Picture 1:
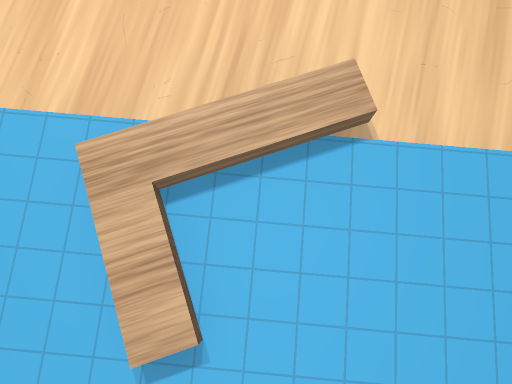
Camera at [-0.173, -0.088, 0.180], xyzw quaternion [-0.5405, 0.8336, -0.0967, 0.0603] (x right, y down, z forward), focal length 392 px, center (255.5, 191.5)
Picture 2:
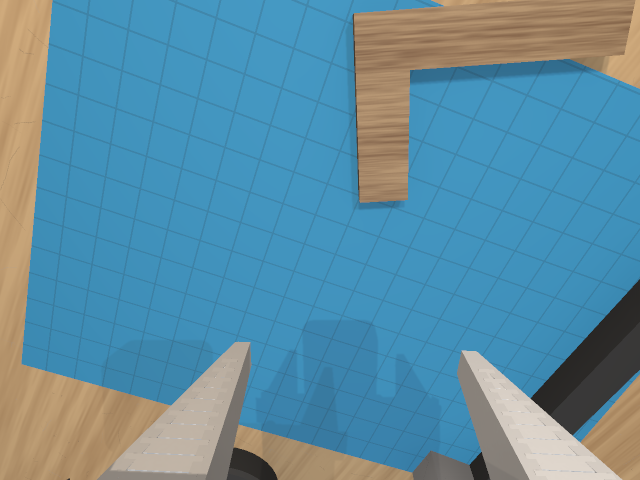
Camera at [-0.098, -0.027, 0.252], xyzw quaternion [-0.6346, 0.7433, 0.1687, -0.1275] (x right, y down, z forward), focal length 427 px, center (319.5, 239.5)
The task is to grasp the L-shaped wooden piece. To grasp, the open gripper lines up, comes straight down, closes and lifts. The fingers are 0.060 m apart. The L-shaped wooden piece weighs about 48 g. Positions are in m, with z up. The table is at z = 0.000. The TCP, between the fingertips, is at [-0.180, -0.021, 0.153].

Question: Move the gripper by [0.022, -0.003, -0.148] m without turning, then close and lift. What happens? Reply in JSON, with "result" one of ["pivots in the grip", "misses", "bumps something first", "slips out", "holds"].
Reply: {"result": "bumps something first"}
